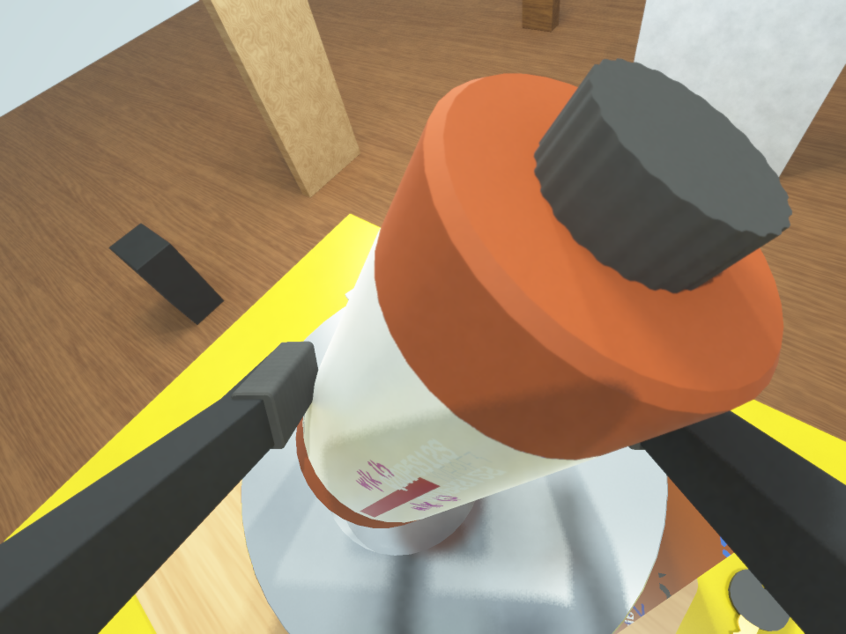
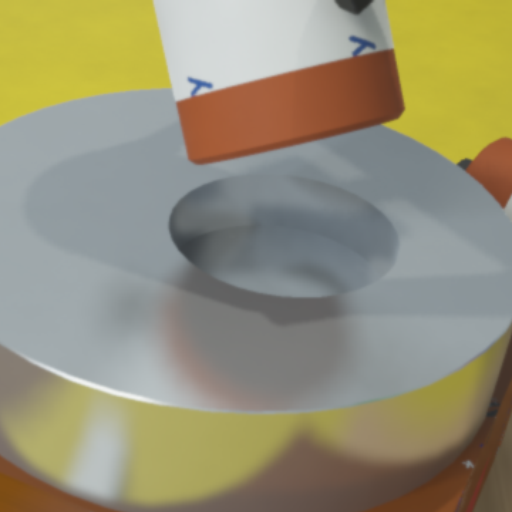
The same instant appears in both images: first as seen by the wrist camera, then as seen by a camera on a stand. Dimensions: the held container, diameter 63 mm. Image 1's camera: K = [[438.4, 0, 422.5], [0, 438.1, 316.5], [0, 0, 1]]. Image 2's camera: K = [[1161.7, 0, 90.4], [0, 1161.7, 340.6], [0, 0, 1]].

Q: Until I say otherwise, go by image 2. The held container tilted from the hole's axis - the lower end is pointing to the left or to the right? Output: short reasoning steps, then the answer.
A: Lower end at (296, 141)
30 mm back along its center line: (275, 38)
If it were straight, that would be at (311, 43)
The difference has a component of 37.3 px to the left
At about 3.61 px/mm, that's 37.3 / 3.61 = 10.3 mm
Its back end leans asin(10.3 / 30) = 20° that way, so its lower end points to the right
Answer: Right
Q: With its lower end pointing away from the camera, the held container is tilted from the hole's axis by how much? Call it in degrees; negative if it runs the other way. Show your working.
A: If it were straight, the held container would be seen about 63° from end-on
It's seen about 88° from end-on
Its back end leans 88 - 63 = 25° further from the camera, so its lower end points nearer to the camera
Answer: -25
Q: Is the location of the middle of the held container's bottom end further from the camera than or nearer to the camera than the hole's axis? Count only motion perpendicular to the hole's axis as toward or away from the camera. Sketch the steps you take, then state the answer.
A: Image 2: lower end at (296, 141), hole at (283, 230)
Image 1: lower end at (380, 437), hole at (401, 463)
Let g be the gap along the axis, d the offset away from image 2's camera, and s the offset to the right in image 2
s ≈ -0.2 mm
In image 2 it looks 25.9 mm out along the axis: 0.85 g + 0.52 d = 25.9
In image 1 it looks 12.3 mm out along the axis: 0.35 g - 0.93 d - 0.09 s = 12.3
Solving: g = 31.3 mm, d = -1.4 mm
Answer: Nearer
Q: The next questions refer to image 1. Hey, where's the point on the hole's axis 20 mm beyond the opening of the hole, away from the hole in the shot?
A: (389, 449)
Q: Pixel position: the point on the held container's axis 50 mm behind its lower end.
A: (429, 390)
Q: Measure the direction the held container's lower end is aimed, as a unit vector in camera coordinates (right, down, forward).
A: [-0.36, 0.49, 0.79]
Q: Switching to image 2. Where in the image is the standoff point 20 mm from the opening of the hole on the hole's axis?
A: (292, 173)
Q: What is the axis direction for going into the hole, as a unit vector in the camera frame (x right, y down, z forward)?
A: [-0.03, 0.79, 0.61]
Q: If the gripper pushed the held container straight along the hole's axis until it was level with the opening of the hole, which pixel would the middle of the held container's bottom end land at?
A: (282, 233)
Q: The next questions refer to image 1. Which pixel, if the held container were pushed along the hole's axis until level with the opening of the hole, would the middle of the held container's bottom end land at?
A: (399, 461)
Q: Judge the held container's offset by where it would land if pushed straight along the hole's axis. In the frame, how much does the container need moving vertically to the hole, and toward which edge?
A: 1.2 mm, toward the bottom edge
